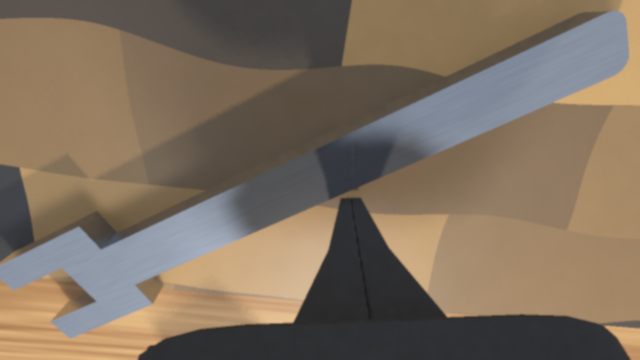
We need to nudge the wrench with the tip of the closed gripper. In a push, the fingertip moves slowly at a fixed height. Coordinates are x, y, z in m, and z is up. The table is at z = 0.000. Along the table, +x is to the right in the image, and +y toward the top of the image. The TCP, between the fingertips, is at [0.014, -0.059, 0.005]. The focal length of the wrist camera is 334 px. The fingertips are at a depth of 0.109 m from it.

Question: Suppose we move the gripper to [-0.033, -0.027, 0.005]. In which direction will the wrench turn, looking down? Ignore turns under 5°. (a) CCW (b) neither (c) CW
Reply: a
